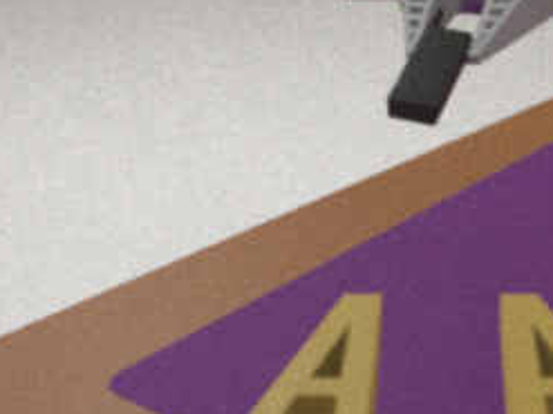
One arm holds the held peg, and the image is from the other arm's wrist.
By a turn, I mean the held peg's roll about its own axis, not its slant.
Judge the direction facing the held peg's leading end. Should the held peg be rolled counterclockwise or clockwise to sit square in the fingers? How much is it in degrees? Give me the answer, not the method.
Counterclockwise, 10 degrees
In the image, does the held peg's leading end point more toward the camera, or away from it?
Toward
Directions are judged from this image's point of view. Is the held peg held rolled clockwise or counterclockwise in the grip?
Clockwise
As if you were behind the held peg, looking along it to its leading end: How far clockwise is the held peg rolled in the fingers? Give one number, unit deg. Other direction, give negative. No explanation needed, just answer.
-10
